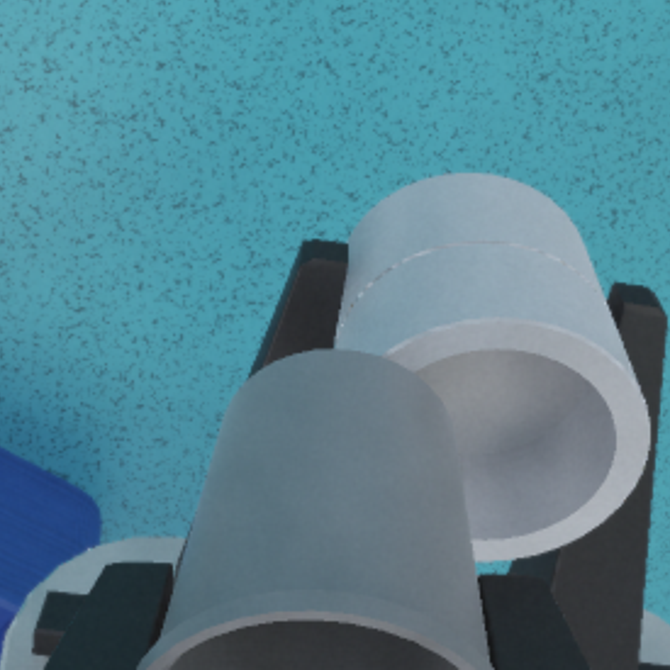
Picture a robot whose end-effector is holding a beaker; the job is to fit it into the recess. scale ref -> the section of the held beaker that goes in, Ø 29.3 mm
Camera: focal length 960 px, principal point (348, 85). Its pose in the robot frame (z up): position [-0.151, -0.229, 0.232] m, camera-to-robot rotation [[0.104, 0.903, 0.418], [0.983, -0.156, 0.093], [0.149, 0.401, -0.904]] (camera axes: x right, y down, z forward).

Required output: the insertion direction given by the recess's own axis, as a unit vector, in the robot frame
[0.02, 0.16, -0.99]
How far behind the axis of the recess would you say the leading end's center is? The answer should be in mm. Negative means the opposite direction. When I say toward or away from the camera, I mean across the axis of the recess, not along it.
-3.3
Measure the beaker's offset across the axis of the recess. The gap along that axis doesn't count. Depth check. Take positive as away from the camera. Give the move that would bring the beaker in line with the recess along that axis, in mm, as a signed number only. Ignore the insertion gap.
+3.3
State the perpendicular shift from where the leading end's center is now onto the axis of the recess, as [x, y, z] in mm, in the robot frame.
[3.7, 18.7, 3.1]
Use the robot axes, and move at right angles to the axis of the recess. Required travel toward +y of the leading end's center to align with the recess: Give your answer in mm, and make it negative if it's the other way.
18.7
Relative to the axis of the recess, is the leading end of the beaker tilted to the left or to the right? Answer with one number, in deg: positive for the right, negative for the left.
1
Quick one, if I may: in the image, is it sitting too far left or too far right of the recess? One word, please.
left
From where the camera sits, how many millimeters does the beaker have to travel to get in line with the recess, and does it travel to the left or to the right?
19.0 mm, to the right
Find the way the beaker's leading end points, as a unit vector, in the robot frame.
[0.06, 0.18, -0.98]
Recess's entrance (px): (490, 449)
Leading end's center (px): (337, 447)
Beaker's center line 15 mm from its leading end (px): (331, 545)
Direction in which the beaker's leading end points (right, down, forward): [0.04, -0.37, 0.93]
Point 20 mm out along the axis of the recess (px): (514, 589)
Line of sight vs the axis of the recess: 45°
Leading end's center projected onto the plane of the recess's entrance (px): (337, 437)
